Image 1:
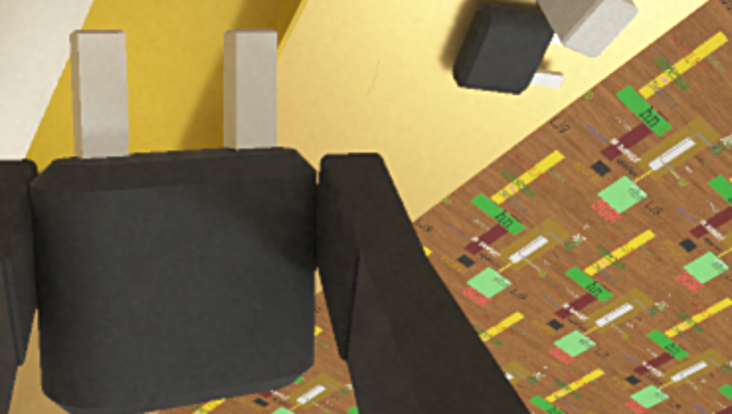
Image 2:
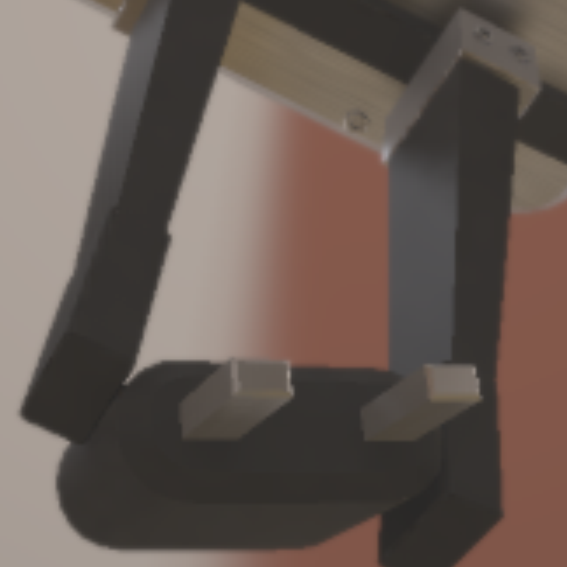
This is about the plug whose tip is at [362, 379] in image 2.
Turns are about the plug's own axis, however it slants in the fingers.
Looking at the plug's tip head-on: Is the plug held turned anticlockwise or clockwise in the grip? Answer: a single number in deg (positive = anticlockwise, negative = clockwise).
22
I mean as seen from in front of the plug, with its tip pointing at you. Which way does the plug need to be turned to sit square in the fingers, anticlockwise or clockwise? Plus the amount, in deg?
clockwise, 22°
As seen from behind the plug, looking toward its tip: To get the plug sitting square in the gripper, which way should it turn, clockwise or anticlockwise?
anticlockwise
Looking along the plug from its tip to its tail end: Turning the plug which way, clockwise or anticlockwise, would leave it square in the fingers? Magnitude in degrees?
clockwise, 22°
